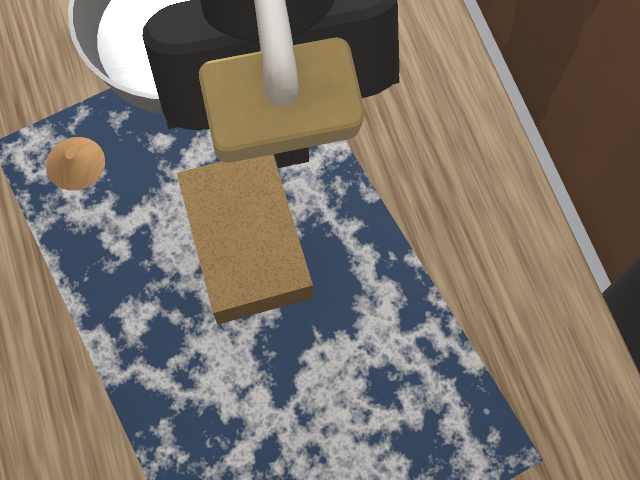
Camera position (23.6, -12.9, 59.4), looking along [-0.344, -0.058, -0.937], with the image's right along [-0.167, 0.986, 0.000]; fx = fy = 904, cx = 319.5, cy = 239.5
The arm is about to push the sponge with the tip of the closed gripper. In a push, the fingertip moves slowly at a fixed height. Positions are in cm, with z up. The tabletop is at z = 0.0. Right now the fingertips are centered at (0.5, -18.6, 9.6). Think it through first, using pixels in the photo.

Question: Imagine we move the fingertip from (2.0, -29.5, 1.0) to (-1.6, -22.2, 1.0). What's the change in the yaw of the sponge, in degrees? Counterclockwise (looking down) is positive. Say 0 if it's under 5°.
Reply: Center of mass: (244, 235)
Path: (138, 209) to (250, 178)
Looking along the push, its line passes 4.2 cm left of the center of mass.
Pushing on the left turns it clockwise.
Answer: -42
